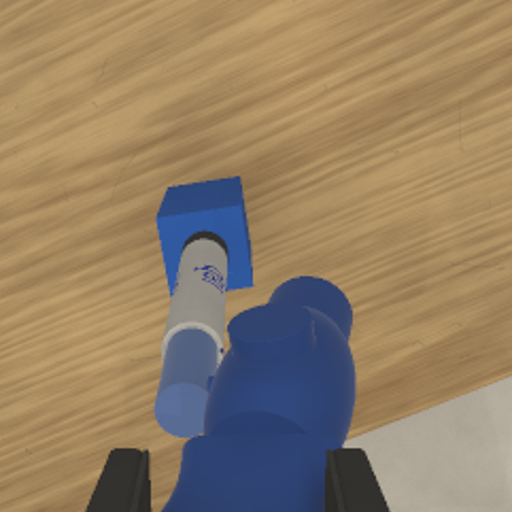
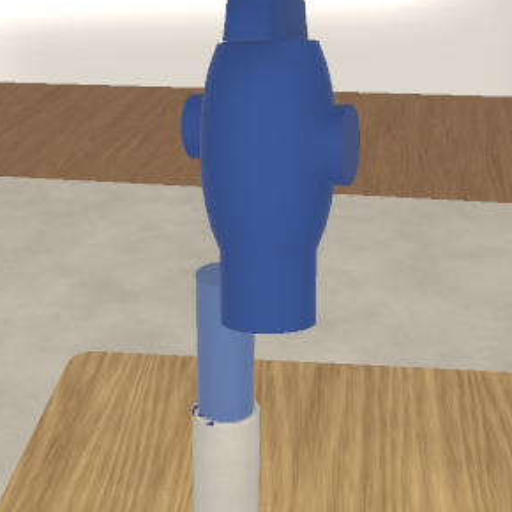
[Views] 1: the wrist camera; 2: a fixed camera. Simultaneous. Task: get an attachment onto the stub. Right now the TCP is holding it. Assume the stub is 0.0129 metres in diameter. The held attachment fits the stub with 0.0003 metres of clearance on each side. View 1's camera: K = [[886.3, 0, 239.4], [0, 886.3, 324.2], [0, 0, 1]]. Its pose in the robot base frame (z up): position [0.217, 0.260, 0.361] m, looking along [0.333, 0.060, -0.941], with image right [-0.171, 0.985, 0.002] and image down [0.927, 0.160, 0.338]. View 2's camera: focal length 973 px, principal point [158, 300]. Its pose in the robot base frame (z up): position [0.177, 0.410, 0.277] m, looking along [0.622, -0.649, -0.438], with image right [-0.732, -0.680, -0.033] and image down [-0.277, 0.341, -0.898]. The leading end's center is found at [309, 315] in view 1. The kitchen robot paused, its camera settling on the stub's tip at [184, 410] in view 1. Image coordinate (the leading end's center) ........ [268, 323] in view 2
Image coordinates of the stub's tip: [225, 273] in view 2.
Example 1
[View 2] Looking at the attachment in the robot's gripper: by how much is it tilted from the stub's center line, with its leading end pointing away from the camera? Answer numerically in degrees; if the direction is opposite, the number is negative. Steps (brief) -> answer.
If it were straight, the attachment would be seen about 63° from end-on
It's seen about 77° from end-on
Its tail end leans 77 - 63 = 14° away from the camera, so its leading end points toward the camera
=> -14

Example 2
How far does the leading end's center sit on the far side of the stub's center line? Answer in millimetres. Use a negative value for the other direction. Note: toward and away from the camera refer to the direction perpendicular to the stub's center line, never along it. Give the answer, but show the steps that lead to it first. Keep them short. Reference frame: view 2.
View 2: leading end at [268, 323], stub at [225, 273]
View 1: leading end at [309, 315], stub at [184, 410]
Let g be the gap along the axis, d the offset away from view 2's camera, and s the offset to the right in view 2
s ≈ 8.4 mm
In view 2 it looks -9.0 mm out along the axis: 0.91 g + 0.41 d - 0.01 s = -9.0
In view 1 it looks 22.1 mm across the axis (right is positive): -0.81 d - 0.59 s = 22.1
Solving: g = 5.3 mm, d = -33.4 mm
=> -33.4

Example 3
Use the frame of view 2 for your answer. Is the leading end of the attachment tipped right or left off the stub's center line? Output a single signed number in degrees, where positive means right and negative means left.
1
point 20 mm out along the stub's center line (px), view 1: [178, 455]
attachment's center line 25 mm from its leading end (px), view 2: [267, 184]
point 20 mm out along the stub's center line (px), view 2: [225, 185]
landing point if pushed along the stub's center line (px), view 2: [267, 349]
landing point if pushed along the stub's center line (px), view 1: [307, 306]
